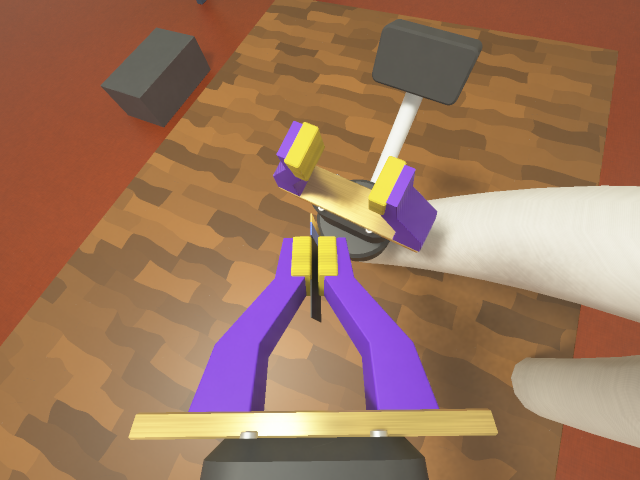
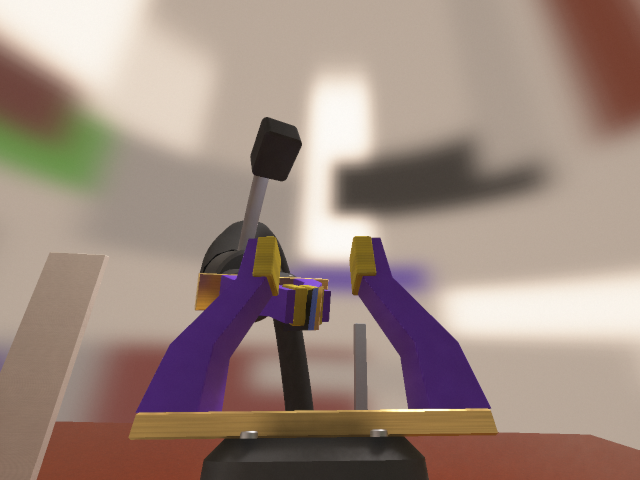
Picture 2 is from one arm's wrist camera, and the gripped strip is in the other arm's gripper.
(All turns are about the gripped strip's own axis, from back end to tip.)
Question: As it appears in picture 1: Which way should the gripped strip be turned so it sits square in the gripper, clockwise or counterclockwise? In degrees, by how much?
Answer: Clockwise, 11°
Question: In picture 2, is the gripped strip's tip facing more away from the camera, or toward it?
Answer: Toward
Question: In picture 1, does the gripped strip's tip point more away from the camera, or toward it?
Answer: Away
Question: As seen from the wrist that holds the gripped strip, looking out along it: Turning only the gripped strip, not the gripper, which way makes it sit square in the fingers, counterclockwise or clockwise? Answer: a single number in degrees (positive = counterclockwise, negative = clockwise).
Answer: -11
